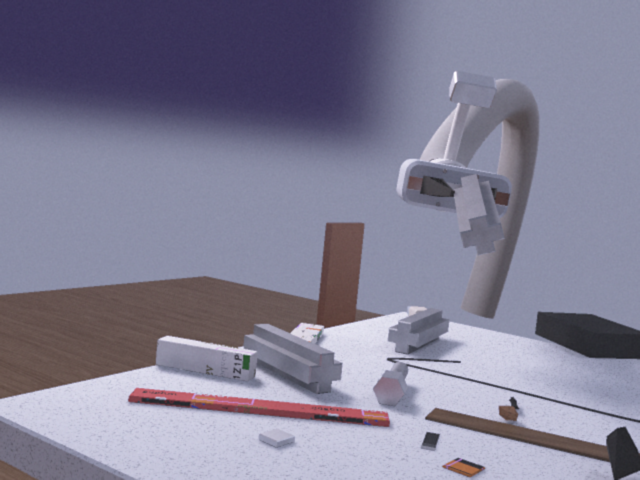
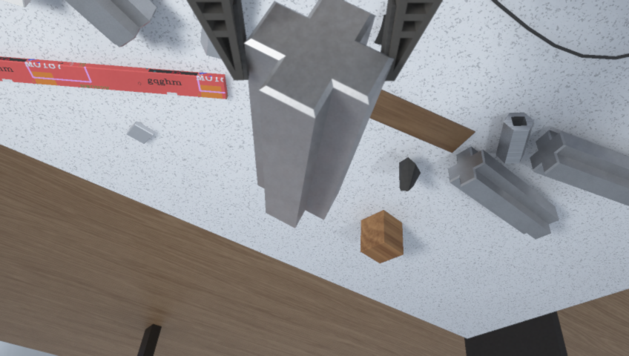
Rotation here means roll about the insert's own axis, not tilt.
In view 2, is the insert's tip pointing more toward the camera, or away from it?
away

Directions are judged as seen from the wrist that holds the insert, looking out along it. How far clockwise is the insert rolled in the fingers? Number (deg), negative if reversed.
27

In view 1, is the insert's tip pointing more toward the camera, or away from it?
toward
